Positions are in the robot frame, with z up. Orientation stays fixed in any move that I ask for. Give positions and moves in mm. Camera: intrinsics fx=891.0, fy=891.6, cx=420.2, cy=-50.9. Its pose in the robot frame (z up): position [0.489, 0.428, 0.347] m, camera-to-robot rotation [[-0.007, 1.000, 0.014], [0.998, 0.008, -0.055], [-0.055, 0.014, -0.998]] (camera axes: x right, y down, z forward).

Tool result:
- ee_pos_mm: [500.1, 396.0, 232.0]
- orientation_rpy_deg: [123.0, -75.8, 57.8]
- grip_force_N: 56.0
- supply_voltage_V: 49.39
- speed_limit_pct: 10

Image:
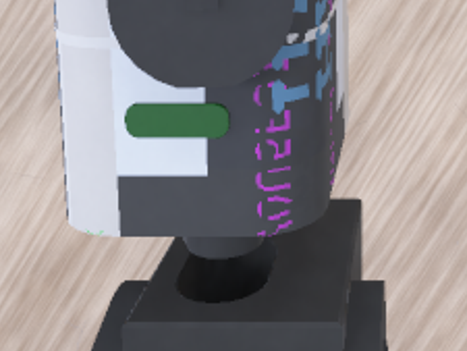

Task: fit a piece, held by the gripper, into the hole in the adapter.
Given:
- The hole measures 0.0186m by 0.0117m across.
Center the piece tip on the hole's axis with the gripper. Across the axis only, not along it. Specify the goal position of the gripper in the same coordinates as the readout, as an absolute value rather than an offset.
[500.1, 395.5, 232.0]
